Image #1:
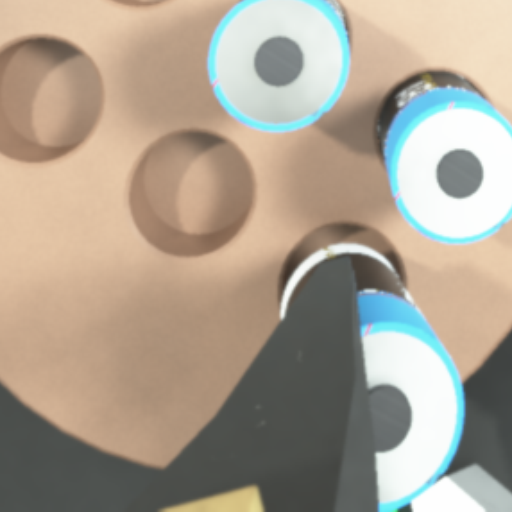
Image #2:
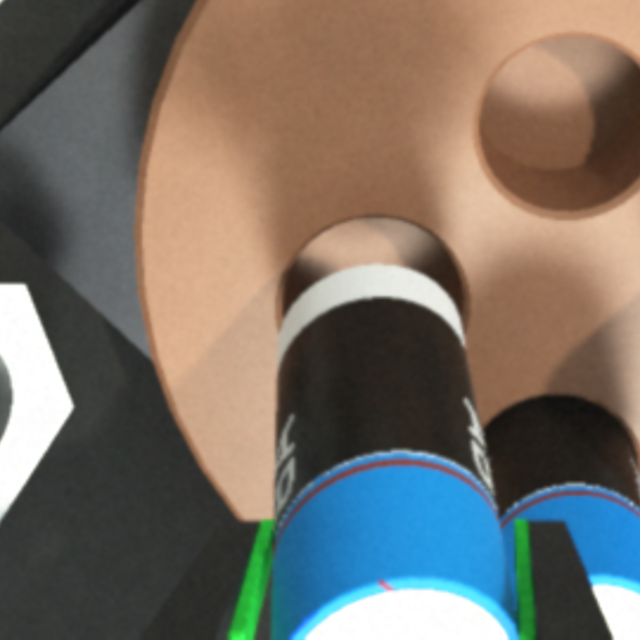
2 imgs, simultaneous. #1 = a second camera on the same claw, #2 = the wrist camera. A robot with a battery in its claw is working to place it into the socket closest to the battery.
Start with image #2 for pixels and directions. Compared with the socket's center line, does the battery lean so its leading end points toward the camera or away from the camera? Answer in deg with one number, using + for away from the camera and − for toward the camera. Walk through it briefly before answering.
If it were straight, the battery would be seen about 32° from end-on
It's seen about 39° from end-on
Its back end leans 39 - 32 = 7° away from the camera, so its leading end points toward the camera
Final answer: -7

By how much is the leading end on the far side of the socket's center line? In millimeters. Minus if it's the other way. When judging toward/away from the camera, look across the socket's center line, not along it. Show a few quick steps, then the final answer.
Image #2: leading end at (370, 343), socket at (373, 307)
Image #1: leading end at (342, 309), socket at (342, 288)
Let g be the gap along the axis, d the offset away from image #2's camera, and s the offset to the right in image #2
s ≈ -0.3 mm
In image #2 it looks 4.7 mm out along the axis: 0.5 g + 0.86 d = 4.7
In image #1 it looks -0.1 mm across the axis (right is positive): 0.98 d - 0.2 s = -0.1
Solving: g = 9.7 mm, d = -0.2 mm
Final answer: -0.2

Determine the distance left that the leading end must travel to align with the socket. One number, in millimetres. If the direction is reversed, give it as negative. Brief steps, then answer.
Leading end at (370, 343), socket at (373, 307)
Gap along the axis ≈ 9.6 mm
Pushed straight in, it lands at (371, 306)
Its miss has a component of 2.1 px left
Scale that way ≈ 6.75 px/mm
Offset = 2.1 / 6.75 = 0.3 mm
Final answer: -0.3

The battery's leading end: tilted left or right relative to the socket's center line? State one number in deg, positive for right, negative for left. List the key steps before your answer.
Leading end at (370, 343)
30 mm back along its center line: (385, 520)
If it were straight, that would be at (366, 492)
The difference has a component of 19.8 px right
At about 8.59 px/mm, that's 19.8 / 8.59 = 2.3 mm
Its back end leans asin(2.3 / 30) = 4° that way, so its leading end points left
Final answer: -4
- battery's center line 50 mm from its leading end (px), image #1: (382, 416)
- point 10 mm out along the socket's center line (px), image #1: (343, 308)
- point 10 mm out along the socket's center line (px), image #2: (372, 346)
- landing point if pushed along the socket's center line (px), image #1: (342, 290)
